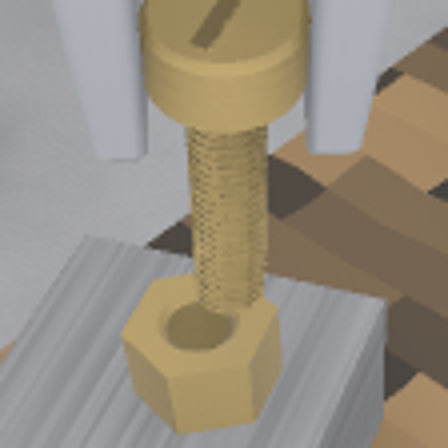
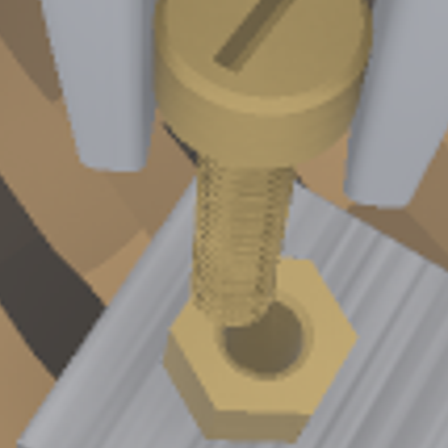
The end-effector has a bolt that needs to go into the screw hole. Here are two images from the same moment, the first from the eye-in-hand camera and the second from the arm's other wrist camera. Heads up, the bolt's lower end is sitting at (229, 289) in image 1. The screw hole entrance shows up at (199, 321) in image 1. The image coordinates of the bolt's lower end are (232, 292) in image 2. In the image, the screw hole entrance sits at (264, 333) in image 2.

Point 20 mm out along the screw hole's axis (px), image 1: (178, 190)
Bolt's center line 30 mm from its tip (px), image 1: (225, 86)
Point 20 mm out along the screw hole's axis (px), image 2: (298, 251)
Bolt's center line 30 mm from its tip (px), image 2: (255, 95)
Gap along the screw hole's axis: 6.0 mm
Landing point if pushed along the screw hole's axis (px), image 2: (224, 315)
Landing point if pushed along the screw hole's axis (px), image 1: (234, 325)
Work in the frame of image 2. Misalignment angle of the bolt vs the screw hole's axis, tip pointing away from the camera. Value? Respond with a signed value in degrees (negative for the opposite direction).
-5.5
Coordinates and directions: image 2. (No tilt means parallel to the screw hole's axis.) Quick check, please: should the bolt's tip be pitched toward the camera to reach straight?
No
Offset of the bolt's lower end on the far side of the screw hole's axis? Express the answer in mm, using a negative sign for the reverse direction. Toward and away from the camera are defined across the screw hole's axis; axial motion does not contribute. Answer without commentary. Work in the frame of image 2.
0.3
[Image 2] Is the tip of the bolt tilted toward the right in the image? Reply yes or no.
yes
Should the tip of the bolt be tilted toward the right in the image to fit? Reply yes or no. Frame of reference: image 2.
no
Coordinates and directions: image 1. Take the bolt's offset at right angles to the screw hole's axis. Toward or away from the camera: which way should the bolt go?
Away from the camera
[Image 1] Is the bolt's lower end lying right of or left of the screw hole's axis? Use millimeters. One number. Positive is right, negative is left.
4.1
